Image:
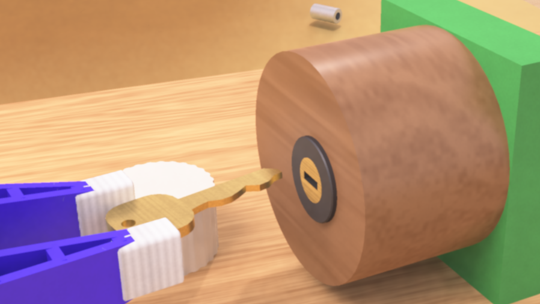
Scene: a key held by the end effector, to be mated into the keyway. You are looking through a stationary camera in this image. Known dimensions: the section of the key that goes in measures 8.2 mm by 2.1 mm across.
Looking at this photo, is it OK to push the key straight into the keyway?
Not yet. Swing the key's back end 5 deg toward the top of the picture and 8 deg further from the camera, pivoting on its tip. Move the key 0.0042 m toward the bottom of the picture and 0.0027 m further from the camera. Then slide it straight in.
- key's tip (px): [279, 173]
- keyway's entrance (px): [310, 180]
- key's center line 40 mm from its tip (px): [161, 216]
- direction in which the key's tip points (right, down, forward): [0.82, -0.28, 0.50]
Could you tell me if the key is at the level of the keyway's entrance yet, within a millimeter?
no
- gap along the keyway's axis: 0.0104 m
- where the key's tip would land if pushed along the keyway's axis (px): [310, 165]
